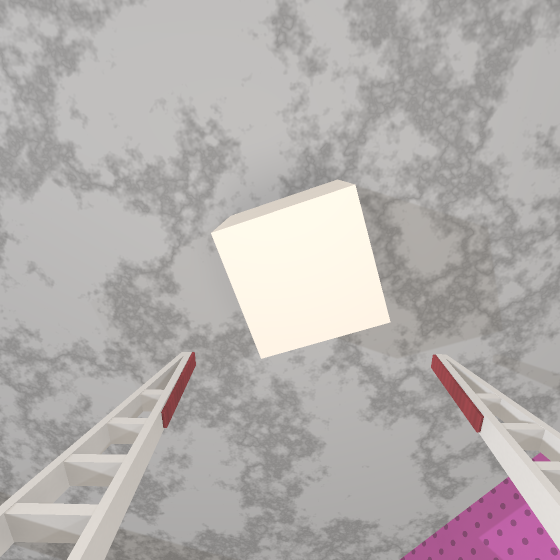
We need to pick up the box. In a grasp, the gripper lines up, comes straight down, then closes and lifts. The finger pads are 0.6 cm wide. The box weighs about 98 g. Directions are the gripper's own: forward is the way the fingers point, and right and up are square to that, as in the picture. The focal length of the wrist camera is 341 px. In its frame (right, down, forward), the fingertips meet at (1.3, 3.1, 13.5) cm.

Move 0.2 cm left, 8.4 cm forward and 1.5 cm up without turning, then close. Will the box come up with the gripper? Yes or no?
Yes

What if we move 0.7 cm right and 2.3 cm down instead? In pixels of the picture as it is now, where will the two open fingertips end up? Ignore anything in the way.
(217, 407) and (441, 410)

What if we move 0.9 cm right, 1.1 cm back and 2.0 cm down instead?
(216, 418) and (459, 422)
